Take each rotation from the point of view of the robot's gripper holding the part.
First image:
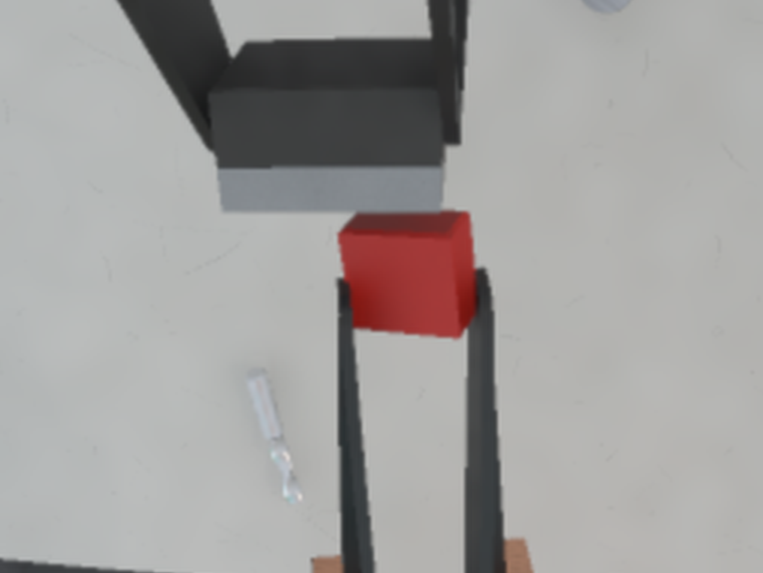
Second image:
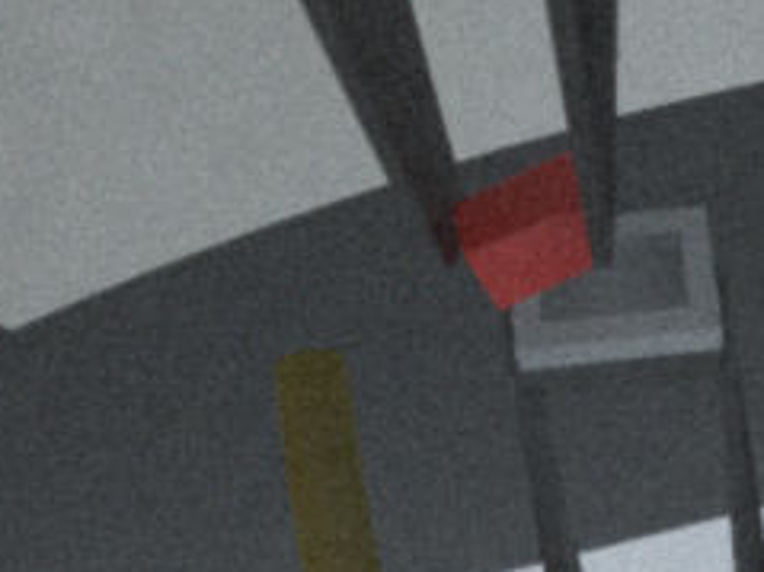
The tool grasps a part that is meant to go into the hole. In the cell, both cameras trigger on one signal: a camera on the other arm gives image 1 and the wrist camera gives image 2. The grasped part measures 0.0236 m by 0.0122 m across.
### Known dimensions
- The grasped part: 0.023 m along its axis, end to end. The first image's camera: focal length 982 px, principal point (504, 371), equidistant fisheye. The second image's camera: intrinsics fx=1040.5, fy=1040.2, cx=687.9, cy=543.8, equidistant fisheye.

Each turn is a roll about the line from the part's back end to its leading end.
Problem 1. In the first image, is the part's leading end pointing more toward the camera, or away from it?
toward

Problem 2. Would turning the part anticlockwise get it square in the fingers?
no
